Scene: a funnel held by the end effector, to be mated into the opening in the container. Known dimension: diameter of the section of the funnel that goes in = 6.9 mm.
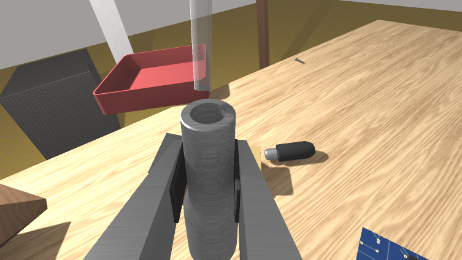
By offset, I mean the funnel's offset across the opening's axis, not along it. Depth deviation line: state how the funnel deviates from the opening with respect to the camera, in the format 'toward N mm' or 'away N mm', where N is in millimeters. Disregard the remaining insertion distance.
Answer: away 6 mm
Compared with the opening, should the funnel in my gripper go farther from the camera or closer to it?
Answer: It should go closer to the camera.
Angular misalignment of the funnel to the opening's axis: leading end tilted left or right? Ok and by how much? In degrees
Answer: left, 1°
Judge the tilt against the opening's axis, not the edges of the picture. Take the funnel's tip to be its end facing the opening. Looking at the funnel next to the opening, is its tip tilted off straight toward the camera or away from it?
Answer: Its tip is tilted off toward the camera.
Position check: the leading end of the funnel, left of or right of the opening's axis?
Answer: left
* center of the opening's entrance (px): [208, 112]
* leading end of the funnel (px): [203, 88]
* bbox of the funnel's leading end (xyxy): [194, 86, 211, 90]
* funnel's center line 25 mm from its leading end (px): [200, 5]
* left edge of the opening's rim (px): [189, 113]
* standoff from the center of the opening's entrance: 5 mm
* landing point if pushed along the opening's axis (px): [203, 103]
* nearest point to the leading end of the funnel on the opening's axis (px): [207, 97]
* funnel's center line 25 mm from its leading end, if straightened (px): [199, 5]
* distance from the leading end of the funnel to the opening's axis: 6 mm
